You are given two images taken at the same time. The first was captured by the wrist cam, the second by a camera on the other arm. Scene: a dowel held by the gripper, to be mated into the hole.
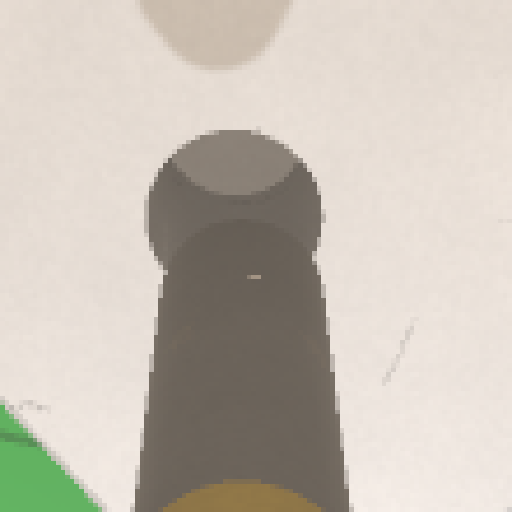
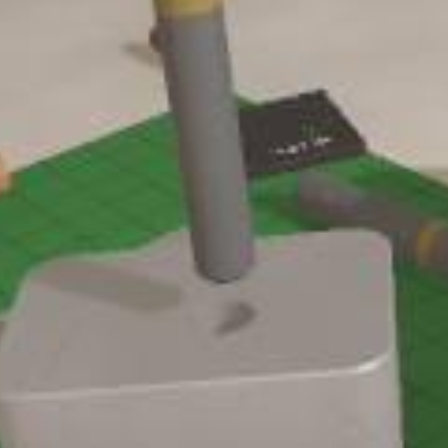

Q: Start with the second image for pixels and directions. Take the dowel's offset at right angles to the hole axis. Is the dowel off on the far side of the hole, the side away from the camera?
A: No
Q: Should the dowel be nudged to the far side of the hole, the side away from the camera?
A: Yes
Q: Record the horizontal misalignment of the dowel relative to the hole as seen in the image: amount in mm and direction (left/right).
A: 2.5 mm right
